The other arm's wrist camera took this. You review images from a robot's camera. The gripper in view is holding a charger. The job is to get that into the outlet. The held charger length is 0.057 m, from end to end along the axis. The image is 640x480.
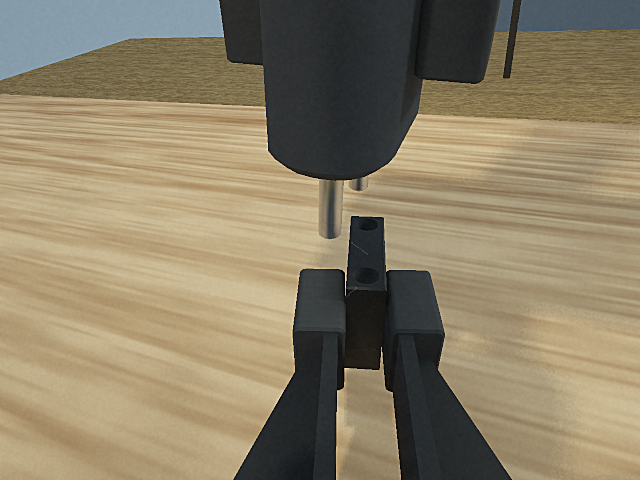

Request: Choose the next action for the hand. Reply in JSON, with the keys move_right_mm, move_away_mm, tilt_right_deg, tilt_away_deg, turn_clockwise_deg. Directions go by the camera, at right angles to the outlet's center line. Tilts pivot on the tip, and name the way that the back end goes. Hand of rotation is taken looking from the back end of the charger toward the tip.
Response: {"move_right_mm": 5.0, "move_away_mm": 0.6, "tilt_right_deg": -2, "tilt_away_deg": 2, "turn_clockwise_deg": -15}

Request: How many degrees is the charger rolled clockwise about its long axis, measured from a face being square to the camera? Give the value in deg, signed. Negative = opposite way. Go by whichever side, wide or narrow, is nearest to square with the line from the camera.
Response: 16

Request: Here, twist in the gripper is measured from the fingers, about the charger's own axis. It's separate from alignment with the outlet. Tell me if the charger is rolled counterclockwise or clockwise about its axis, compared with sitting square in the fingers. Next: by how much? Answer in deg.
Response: 0 deg
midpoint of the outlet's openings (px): (366, 248)
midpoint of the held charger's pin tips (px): (344, 209)
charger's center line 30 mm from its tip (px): (353, 56)
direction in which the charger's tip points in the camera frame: [-0.01, 0.80, 0.60]
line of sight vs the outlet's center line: 54 deg
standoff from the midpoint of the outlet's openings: 10 mm
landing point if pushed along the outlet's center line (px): (344, 248)
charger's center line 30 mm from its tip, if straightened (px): (347, 55)
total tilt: 2 deg
